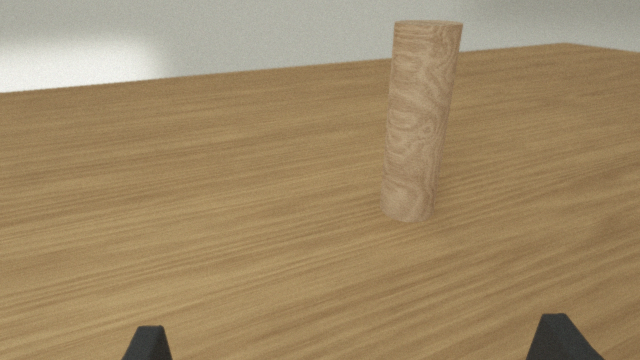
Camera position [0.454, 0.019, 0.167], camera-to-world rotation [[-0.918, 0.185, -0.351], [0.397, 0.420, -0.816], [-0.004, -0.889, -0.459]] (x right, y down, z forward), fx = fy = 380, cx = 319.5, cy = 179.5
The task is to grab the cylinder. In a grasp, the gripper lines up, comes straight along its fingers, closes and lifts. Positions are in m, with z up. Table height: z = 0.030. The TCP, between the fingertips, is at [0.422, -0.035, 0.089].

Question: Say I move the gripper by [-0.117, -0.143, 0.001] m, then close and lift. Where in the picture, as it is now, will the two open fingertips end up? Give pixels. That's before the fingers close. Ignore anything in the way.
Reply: [343, 117] and [475, 115]

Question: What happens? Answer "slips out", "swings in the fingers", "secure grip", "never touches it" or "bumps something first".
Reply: secure grip

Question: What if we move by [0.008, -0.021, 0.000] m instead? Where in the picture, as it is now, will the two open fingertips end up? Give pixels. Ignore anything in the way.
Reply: [137, 302] and [449, 294]

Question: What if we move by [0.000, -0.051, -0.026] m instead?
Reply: [173, 292] and [402, 286]

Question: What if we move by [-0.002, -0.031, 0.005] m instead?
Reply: [168, 257] and [453, 250]
